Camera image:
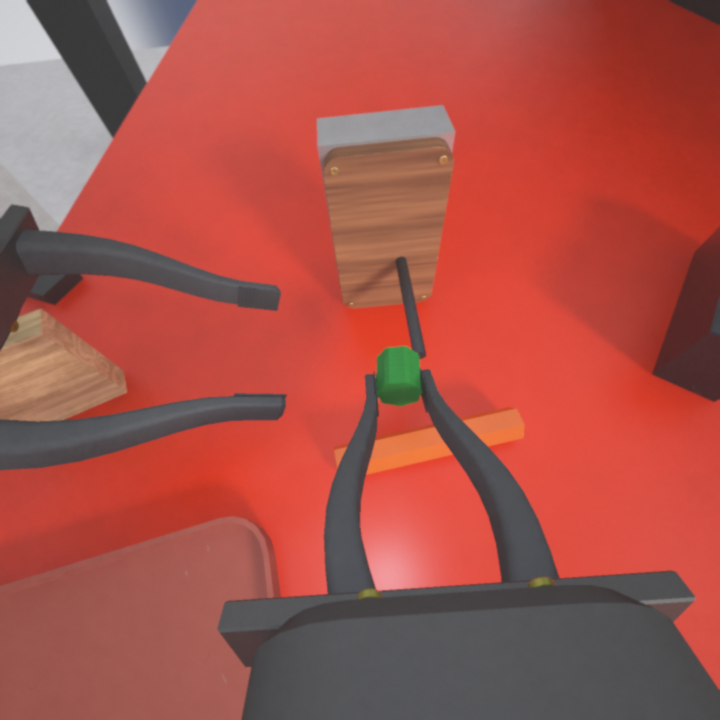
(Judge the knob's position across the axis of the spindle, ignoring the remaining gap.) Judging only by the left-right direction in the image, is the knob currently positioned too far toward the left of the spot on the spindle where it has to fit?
Yes
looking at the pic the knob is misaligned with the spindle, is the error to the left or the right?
to the left
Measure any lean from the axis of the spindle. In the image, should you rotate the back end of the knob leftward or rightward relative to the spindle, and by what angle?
Rightward, 5°
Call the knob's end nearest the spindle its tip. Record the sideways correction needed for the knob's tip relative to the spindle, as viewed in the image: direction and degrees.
Left, 5°
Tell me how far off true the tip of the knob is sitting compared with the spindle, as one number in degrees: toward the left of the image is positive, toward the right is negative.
-5°
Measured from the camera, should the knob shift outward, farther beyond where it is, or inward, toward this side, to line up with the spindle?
Outward
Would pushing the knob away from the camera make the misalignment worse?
No
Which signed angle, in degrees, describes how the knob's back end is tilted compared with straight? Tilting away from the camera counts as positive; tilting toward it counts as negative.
-6°
